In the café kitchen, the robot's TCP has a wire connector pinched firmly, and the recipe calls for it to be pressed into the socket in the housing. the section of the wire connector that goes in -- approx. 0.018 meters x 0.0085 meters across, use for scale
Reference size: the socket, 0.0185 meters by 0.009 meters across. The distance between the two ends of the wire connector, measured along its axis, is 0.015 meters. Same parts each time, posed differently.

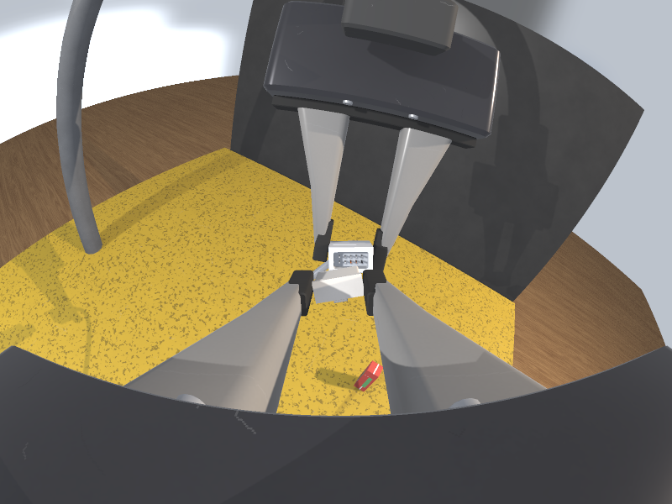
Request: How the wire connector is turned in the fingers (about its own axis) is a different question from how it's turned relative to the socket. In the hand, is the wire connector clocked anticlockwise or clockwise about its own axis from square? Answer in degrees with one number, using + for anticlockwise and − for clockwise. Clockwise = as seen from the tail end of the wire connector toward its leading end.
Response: 10
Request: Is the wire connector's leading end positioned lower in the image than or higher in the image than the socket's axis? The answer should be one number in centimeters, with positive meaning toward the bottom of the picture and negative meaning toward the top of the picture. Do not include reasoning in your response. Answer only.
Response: 0.2
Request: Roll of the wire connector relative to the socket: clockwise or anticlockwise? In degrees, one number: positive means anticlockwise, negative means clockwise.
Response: 10
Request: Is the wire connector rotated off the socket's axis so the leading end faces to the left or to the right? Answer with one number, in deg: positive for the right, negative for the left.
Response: 0
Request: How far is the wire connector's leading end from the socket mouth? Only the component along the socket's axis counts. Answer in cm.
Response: Can't tell exactly when looking along the axis: probably 1.6 to 3.2 cm. A side view would help.

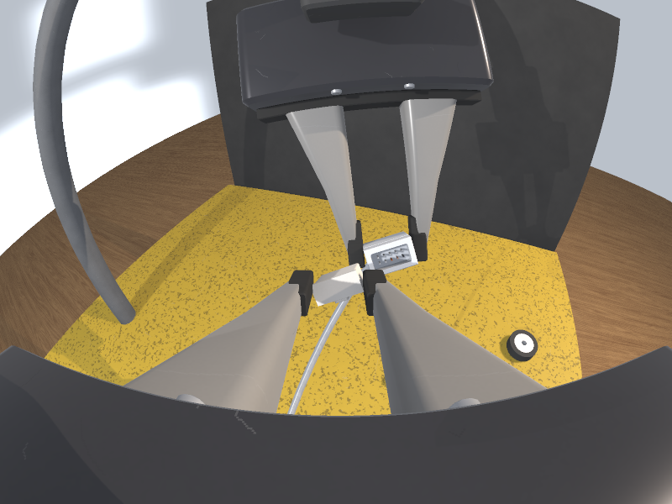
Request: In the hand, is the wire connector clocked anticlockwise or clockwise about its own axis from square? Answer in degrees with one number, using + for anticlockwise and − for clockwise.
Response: 21
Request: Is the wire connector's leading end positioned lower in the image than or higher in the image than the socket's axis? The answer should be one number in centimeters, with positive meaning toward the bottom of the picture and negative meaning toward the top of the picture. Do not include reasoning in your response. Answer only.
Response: 0.7
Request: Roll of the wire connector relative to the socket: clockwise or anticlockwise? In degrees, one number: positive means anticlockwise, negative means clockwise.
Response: 4
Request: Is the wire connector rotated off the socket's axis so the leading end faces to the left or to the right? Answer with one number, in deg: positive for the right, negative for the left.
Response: 6
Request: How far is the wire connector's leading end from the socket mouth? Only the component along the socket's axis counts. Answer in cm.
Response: Can't tell exactly when looking along the axis: probably 0.2 to 1.7 cm. A side view would help.
